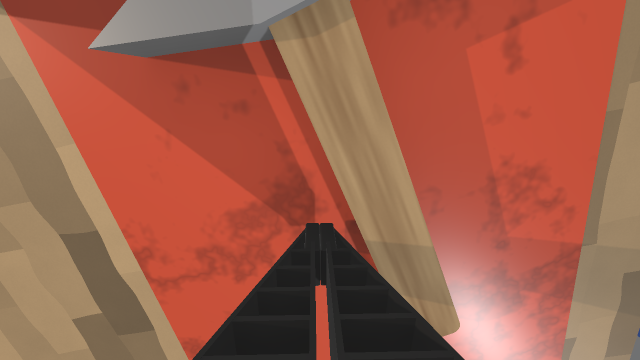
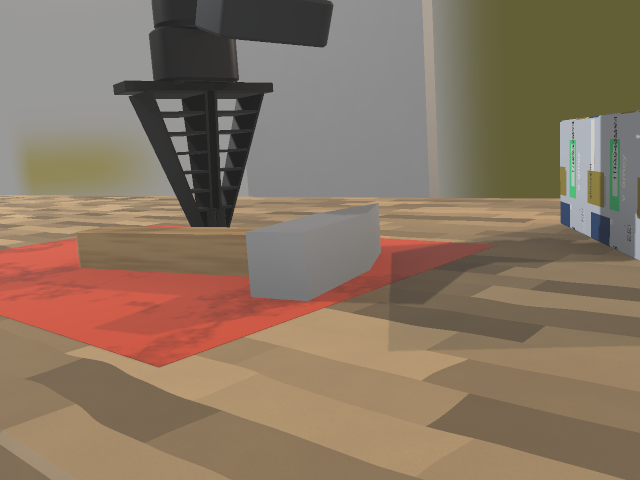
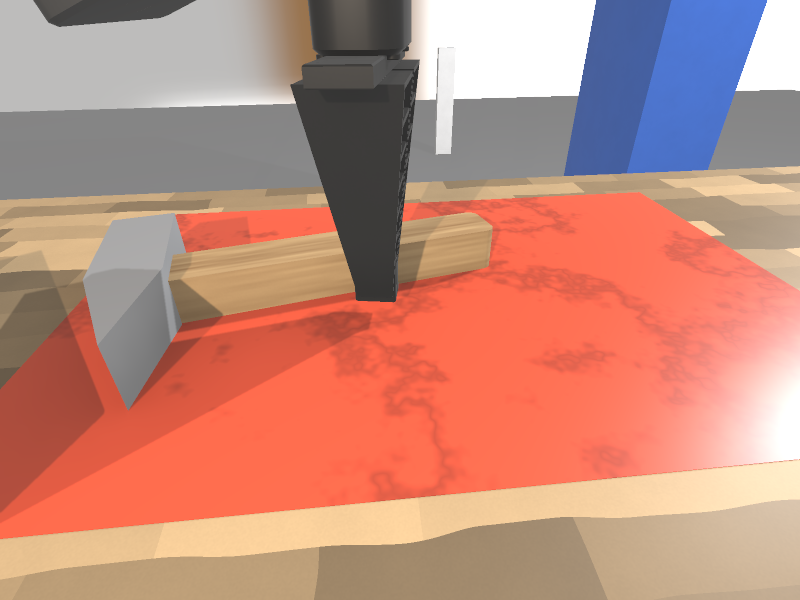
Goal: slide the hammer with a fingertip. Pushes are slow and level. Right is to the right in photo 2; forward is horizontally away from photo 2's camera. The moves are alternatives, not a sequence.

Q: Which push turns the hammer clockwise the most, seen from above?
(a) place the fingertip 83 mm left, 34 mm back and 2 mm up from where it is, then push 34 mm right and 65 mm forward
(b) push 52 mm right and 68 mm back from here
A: (a)

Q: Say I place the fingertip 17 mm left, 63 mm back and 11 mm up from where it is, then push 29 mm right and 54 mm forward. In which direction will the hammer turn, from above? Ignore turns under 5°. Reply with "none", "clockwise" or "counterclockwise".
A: clockwise

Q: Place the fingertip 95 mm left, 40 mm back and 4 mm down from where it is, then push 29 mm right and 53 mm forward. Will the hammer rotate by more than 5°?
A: Yes

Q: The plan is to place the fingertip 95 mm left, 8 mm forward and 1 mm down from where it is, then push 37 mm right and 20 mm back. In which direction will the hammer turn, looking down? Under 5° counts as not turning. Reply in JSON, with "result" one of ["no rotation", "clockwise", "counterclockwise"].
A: {"result": "no rotation"}

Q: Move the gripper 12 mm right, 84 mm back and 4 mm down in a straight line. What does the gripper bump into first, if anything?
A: The hammer

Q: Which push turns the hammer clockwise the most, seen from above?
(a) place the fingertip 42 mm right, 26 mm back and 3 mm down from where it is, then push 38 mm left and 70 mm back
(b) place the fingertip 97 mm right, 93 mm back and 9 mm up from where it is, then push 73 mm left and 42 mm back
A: (b)

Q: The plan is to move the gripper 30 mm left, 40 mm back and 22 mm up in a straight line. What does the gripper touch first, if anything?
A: The hammer

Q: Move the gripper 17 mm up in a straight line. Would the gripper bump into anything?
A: No

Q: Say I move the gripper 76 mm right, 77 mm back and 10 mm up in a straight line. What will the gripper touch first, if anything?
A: The hammer
